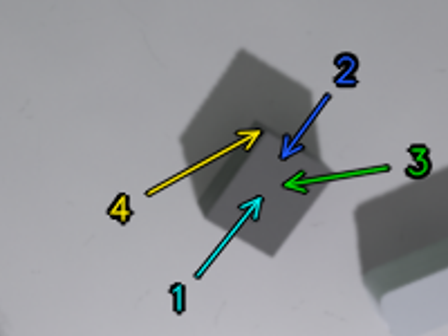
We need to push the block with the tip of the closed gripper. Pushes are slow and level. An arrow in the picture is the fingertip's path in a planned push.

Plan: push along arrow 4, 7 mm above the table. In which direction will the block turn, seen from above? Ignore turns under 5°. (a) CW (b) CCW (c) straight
a
